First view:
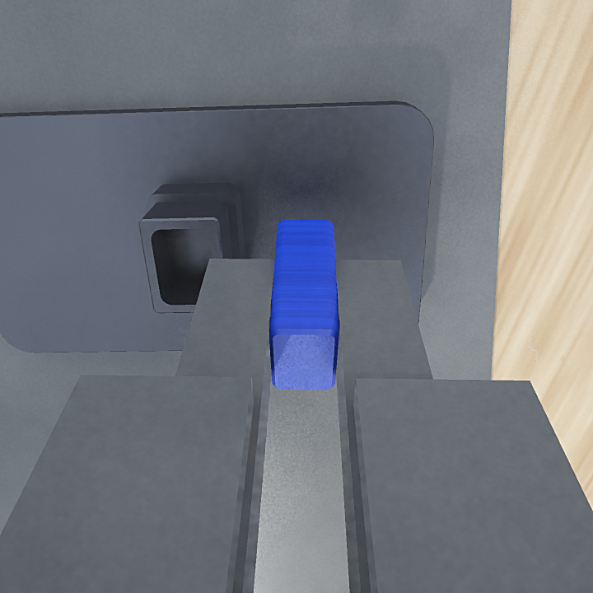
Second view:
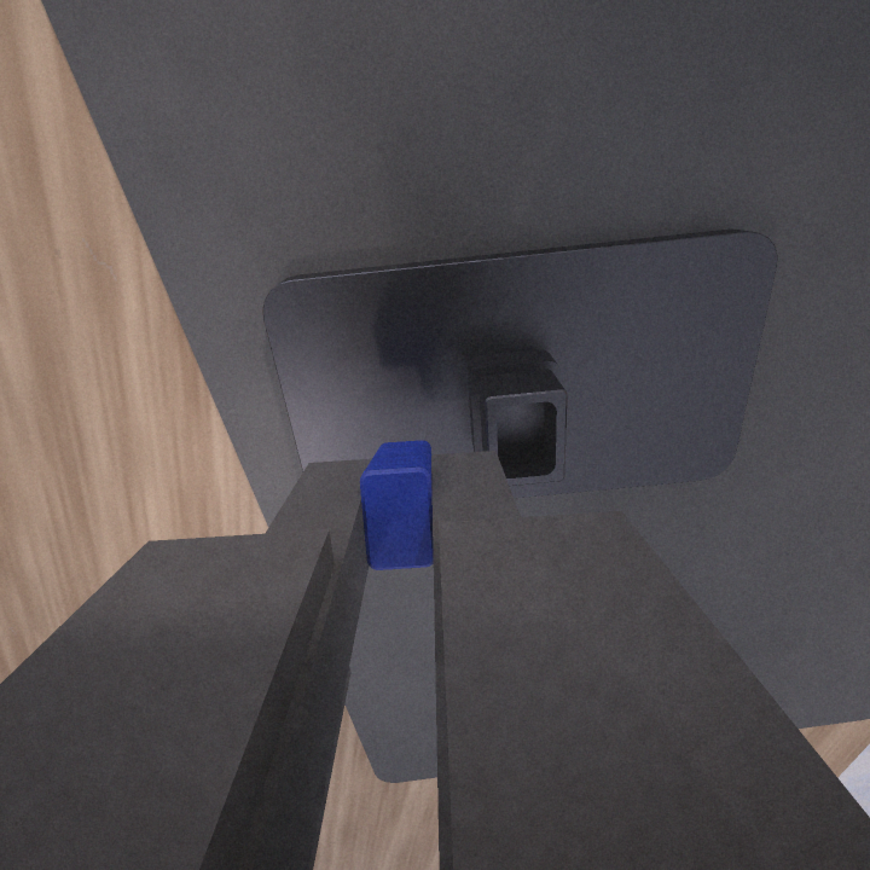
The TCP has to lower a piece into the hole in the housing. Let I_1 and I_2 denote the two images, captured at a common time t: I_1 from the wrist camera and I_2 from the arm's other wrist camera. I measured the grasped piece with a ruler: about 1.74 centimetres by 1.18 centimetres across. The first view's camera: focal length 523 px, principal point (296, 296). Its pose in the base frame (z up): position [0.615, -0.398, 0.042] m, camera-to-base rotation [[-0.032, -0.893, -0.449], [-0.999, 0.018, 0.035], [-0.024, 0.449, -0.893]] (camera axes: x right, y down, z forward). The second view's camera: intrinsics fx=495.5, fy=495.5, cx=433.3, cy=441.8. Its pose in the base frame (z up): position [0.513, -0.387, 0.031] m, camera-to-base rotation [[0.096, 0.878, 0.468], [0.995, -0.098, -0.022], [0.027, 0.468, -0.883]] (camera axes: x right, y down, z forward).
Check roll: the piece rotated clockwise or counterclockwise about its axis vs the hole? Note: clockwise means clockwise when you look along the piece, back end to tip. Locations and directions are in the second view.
clockwise
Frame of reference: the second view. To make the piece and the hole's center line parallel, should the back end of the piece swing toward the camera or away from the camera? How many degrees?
away, 19°
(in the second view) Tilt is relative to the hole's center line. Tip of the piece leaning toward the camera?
No
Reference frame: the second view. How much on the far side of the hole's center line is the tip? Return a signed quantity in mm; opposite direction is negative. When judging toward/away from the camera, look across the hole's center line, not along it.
2.7
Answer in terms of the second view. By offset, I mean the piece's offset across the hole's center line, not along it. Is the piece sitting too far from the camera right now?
Yes
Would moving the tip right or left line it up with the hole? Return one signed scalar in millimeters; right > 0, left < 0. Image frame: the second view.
28.1
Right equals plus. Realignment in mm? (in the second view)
28.1 mm
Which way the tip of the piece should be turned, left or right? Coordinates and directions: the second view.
It should be turned to the right.
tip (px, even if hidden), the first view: (305, 249)
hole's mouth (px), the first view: (184, 268)
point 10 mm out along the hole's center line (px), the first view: (174, 287)
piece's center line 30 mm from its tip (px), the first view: (303, 360)
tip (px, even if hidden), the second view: (407, 478)
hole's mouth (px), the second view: (526, 441)
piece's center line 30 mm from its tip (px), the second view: (398, 519)
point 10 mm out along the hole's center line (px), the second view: (536, 464)
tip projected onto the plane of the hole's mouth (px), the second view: (407, 472)
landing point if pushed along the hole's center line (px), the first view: (305, 245)
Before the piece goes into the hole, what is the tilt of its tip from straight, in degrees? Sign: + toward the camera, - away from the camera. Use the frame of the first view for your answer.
+18°
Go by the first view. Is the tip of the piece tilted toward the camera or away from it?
toward
